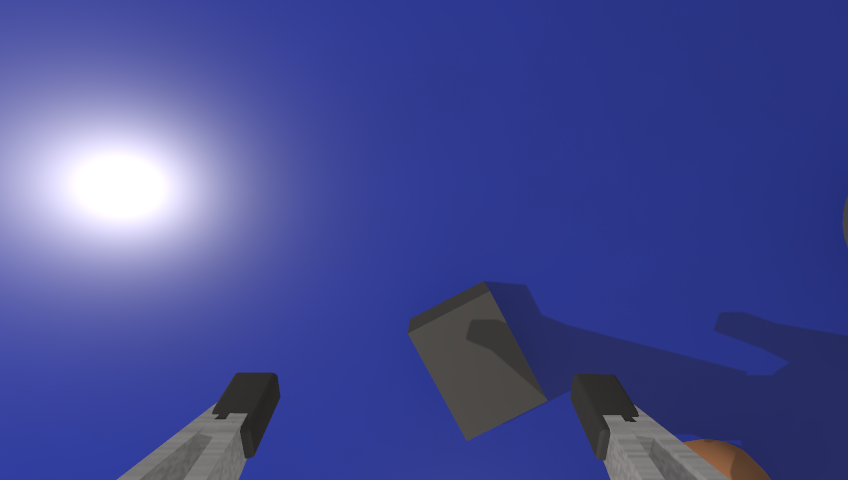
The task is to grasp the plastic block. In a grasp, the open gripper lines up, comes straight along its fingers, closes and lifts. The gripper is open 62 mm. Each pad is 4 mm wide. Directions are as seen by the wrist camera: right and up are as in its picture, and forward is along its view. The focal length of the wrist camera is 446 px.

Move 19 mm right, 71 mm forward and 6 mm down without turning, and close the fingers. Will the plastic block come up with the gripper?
Yes
